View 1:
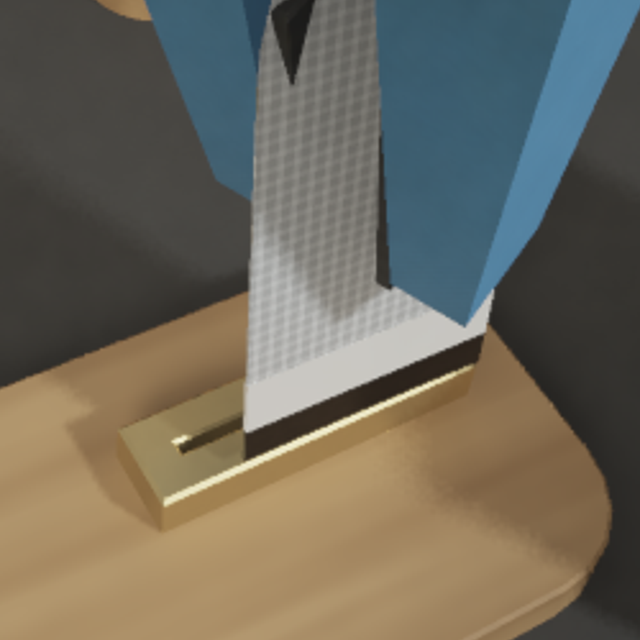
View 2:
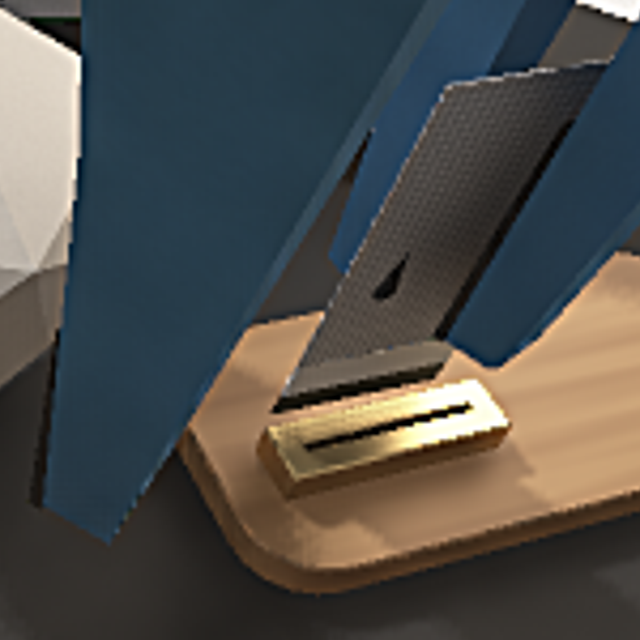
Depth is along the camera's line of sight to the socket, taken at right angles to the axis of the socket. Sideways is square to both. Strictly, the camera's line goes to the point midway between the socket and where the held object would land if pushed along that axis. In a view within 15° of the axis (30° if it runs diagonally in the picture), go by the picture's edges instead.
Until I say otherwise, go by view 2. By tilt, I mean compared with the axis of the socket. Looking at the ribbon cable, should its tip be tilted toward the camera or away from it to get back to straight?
toward
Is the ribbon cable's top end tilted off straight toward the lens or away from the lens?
Toward the lens, 3 degrees.
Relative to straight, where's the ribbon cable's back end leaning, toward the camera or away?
It's leaning toward the camera.
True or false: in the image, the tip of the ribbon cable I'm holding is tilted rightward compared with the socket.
False
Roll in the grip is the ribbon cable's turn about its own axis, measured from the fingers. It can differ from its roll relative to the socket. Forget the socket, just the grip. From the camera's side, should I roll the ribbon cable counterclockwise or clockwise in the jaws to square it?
counterclockwise
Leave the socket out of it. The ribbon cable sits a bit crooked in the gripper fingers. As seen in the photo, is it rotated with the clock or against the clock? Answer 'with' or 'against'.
with
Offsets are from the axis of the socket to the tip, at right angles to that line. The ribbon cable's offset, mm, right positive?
-5.7 mm
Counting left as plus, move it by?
-5.7 mm
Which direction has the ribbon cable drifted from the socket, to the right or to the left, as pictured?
It has drifted to the left.
